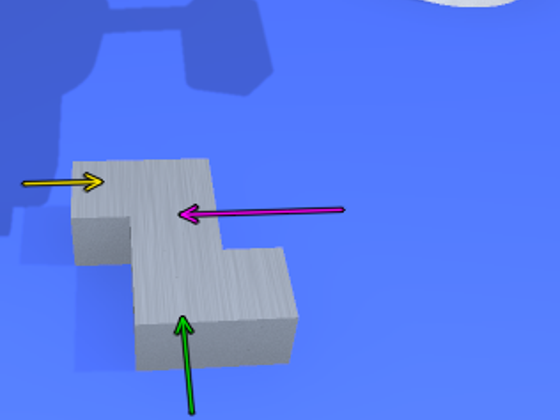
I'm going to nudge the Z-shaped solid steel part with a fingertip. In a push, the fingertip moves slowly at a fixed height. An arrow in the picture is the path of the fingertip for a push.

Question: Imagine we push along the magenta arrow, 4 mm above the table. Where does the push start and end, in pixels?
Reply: From [342, 209] to [181, 214]

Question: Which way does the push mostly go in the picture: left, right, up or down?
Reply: left

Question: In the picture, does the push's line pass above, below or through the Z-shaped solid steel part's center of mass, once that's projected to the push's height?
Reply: Above it

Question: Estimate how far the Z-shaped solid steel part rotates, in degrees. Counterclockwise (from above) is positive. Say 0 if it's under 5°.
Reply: 16
